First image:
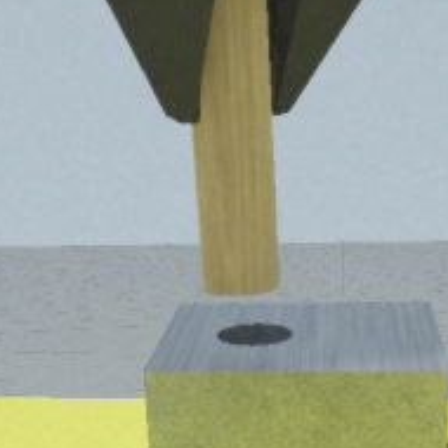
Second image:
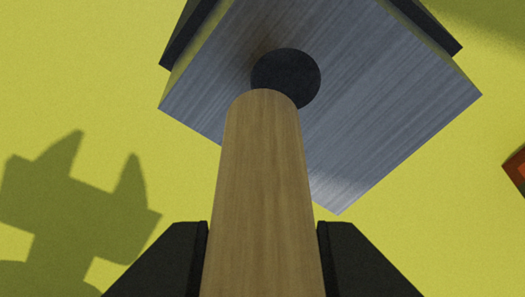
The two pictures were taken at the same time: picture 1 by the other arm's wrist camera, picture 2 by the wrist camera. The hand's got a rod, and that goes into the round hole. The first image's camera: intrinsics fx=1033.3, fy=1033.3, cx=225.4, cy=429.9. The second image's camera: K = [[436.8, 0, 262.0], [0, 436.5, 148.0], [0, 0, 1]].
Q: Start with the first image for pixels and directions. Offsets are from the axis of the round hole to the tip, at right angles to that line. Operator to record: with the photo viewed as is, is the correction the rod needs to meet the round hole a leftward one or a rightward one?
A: Rightward
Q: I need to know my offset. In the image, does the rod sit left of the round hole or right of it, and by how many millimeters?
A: Left of it, 2.4 mm
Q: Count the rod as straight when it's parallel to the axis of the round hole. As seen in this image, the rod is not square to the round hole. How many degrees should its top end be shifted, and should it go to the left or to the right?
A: 2 degrees, to the right
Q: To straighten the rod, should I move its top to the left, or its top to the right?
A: Top to the right
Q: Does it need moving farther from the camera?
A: Yes.
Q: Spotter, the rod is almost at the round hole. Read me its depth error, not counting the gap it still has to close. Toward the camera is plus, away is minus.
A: +5.6 mm
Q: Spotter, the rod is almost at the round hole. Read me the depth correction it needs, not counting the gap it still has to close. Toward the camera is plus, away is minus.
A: -5.6 mm
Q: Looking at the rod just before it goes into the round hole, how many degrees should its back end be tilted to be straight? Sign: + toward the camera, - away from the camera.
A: +3°
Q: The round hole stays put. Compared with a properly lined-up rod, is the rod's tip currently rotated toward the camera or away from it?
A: The tip is rotated 3° toward the camera.
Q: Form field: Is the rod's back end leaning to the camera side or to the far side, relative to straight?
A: The back end leans 3° to the far side.
